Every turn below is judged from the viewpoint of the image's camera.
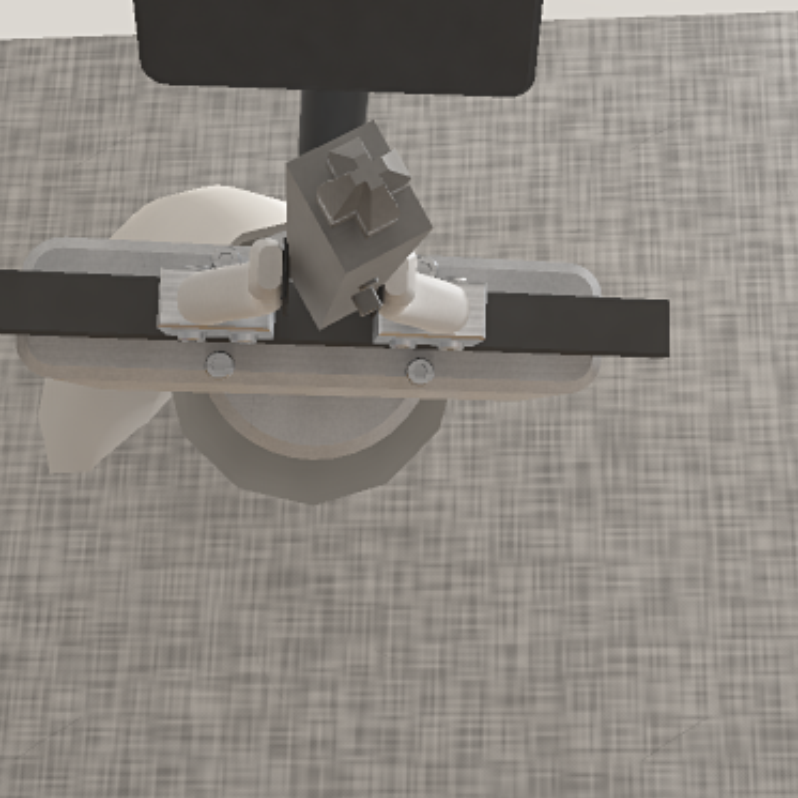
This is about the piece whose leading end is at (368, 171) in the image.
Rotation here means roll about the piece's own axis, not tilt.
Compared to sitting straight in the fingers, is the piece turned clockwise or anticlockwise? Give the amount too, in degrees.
anticlockwise, 31°
